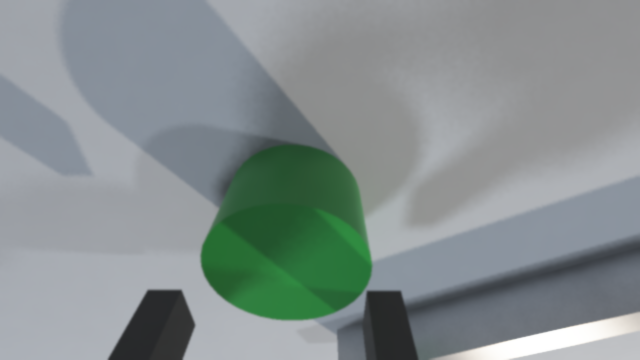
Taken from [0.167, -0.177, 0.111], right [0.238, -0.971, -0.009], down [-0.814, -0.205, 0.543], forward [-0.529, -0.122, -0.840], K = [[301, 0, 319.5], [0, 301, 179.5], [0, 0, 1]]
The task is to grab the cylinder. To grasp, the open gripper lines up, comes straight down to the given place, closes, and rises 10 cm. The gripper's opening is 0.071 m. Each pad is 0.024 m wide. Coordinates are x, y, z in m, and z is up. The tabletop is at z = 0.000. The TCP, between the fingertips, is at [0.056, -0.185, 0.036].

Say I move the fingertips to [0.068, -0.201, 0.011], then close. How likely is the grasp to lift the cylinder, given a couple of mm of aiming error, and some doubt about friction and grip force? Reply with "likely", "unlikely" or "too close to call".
unlikely

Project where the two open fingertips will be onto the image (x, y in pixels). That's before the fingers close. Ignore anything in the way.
[246, 247] and [400, 248]

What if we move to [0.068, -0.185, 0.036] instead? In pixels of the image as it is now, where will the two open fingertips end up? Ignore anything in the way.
[190, 286] and [374, 287]

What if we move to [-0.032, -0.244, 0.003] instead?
[296, 351] and [400, 352]
